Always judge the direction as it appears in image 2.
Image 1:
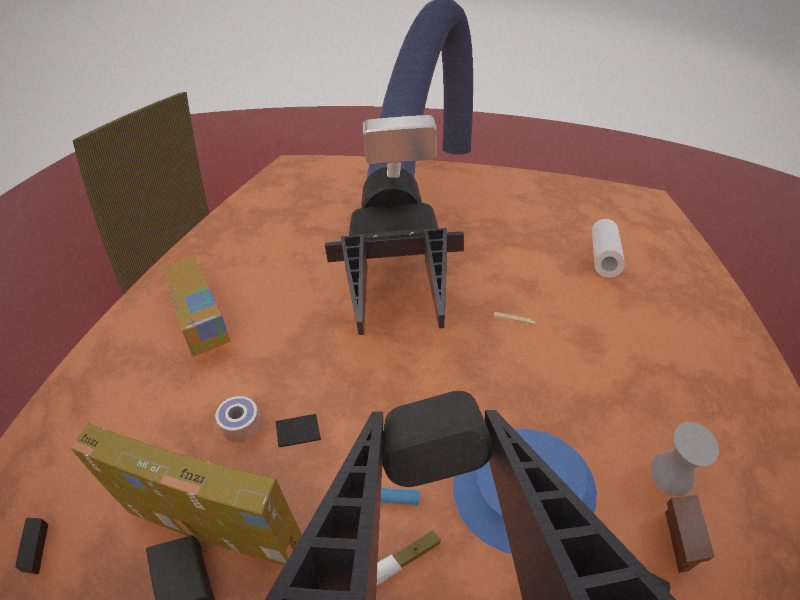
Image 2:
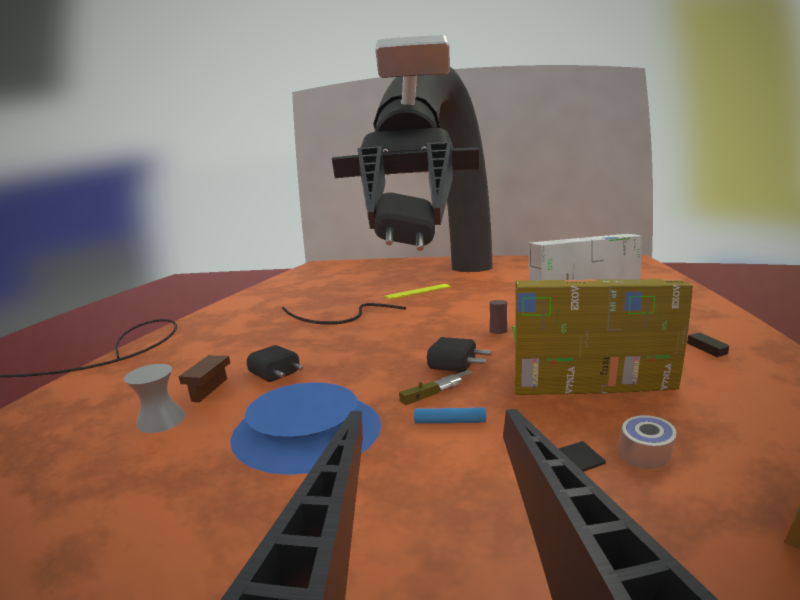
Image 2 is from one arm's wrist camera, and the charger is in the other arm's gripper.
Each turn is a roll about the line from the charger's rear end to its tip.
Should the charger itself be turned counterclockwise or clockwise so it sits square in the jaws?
Counterclockwise
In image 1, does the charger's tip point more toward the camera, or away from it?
Away
